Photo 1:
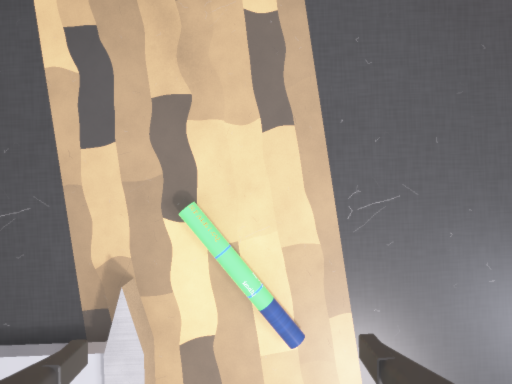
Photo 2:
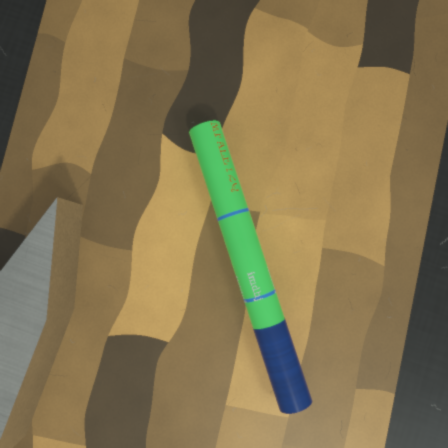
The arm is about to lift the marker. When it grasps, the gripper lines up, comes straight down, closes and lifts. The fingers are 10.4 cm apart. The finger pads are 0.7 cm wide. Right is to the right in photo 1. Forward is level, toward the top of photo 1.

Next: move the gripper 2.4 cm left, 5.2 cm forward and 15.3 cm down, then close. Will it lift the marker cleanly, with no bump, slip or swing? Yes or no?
No
